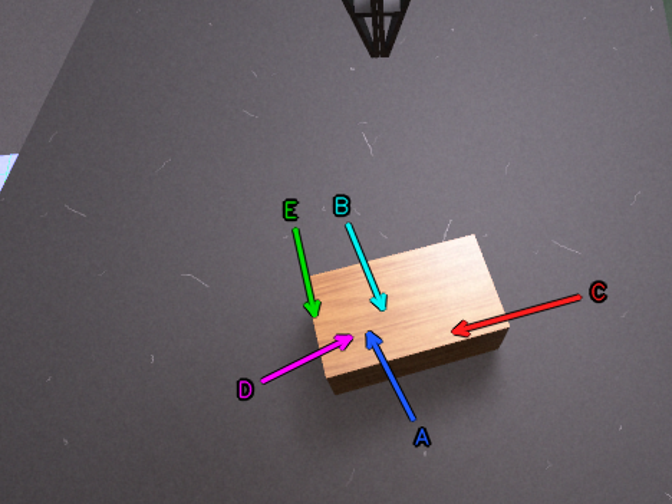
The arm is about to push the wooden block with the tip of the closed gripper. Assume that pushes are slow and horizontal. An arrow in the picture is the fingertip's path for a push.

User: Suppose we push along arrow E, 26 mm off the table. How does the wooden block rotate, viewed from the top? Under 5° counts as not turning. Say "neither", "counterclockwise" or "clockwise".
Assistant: counterclockwise
